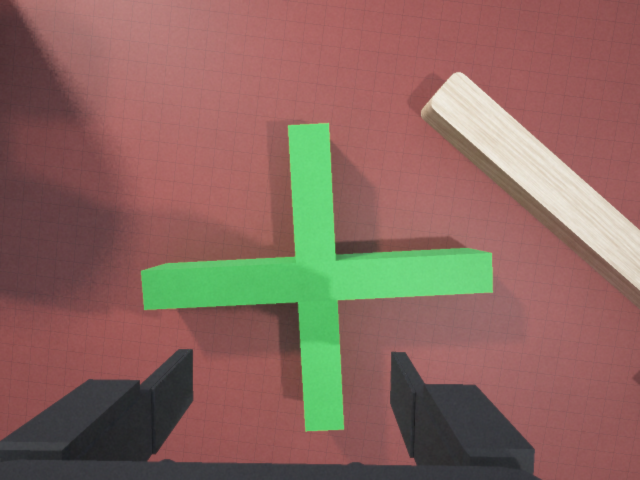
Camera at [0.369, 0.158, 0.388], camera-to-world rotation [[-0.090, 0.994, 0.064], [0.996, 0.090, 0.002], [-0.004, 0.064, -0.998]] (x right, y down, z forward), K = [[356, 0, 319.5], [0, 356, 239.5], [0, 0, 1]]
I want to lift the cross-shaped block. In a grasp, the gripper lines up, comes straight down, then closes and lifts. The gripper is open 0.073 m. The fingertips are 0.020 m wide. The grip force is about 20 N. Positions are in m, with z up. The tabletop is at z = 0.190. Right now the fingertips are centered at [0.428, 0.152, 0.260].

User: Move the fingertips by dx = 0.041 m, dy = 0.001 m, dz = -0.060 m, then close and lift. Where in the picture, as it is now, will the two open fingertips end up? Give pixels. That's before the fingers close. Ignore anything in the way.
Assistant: [228, 398] and [362, 400]

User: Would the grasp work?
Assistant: Yes

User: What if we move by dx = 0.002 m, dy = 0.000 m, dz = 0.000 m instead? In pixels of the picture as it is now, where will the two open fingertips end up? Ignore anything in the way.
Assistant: [192, 380] and [389, 383]

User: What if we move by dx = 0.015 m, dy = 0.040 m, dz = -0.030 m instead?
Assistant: [302, 385] and [462, 387]

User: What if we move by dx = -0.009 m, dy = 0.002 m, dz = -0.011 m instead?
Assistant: [210, 342] and [393, 344]

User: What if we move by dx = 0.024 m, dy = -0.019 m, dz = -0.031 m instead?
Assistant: [173, 392] and [331, 394]

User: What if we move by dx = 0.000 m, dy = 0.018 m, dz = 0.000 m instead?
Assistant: [241, 379] and [439, 381]

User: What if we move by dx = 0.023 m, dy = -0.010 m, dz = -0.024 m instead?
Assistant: [188, 398] and [352, 400]

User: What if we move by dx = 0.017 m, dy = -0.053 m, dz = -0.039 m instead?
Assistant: [111, 363] and [262, 365]
